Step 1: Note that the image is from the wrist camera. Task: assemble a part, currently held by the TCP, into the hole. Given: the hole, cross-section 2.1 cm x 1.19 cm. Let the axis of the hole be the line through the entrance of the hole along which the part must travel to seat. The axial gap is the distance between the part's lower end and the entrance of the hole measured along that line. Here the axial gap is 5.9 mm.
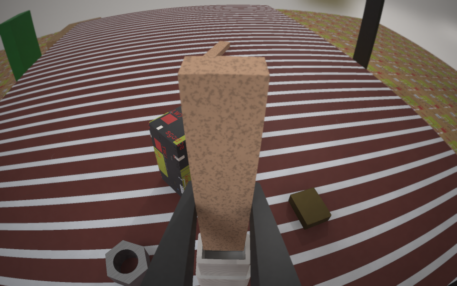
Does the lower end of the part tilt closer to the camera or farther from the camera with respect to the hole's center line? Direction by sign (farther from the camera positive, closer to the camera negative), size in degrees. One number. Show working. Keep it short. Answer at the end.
Lower end at (223, 241)
50 mm back along its center line: (223, 173)
If it were straight, that would be at (225, 172)
The difference has a component of 1.9 px closer to the camera
At about 2.44 px/mm, that's 1.9 / 2.44 = 0.8 mm
Its top leans asin(0.8 / 50) = 1° that way, so its lower end points farther from the camera
So: 1
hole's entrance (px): (223, 248)
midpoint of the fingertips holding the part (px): (224, 185)
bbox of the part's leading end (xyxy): [203, 232, 243, 250]
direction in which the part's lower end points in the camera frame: [-0.01, 0.73, 0.68]
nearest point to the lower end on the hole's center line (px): (223, 243)
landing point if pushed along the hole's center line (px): (223, 246)
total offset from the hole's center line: 1.0 mm
